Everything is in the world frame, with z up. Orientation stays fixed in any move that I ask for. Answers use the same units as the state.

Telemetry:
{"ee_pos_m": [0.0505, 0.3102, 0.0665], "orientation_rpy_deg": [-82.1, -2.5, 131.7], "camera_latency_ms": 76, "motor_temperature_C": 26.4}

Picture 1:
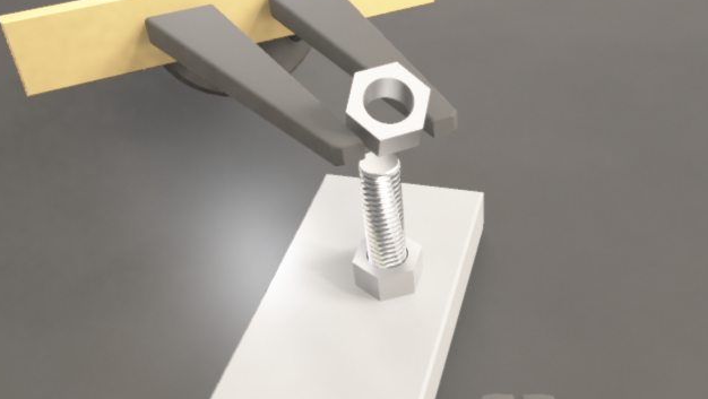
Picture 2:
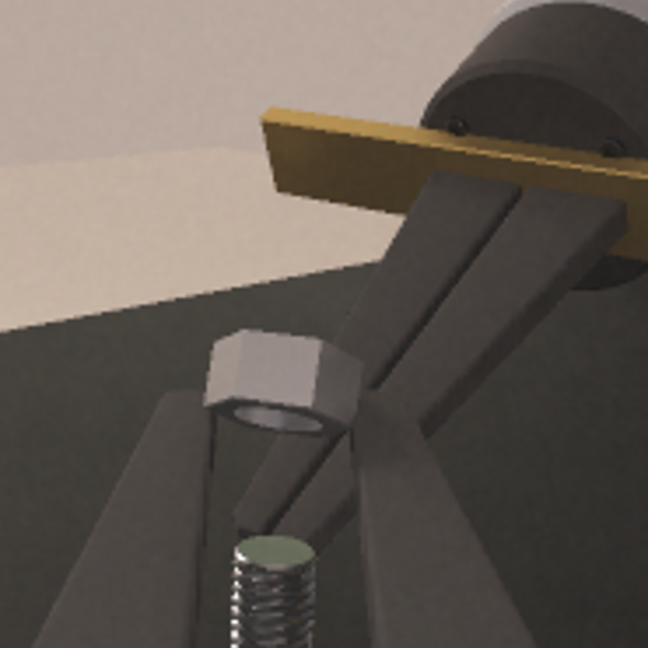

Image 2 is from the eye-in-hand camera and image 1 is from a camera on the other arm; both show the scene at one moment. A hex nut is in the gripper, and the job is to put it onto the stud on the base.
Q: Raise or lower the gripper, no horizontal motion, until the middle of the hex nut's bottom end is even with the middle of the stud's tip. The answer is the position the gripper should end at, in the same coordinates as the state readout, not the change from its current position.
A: [0.0505, 0.3102, 0.0520]
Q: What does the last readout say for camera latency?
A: 76 ms
